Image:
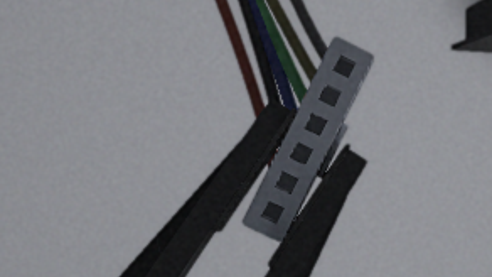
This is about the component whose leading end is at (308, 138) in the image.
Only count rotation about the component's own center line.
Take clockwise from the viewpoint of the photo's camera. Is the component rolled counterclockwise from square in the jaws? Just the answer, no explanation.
yes
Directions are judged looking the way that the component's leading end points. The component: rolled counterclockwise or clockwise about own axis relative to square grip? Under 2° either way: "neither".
clockwise
